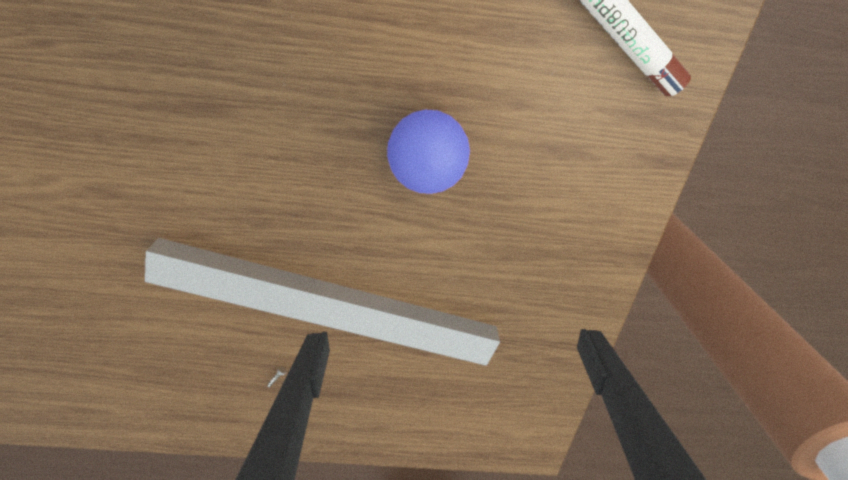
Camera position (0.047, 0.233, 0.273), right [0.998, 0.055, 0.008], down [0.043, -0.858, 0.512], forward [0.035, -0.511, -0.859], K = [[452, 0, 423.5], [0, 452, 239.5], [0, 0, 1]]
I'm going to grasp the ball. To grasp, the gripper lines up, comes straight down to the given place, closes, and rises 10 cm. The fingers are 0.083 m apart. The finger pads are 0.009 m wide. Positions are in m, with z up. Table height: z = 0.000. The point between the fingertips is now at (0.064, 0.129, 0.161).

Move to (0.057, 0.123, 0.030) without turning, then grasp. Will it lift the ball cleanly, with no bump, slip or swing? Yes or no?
No

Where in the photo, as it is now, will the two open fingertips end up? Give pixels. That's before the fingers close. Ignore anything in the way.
(357, 190) and (498, 189)
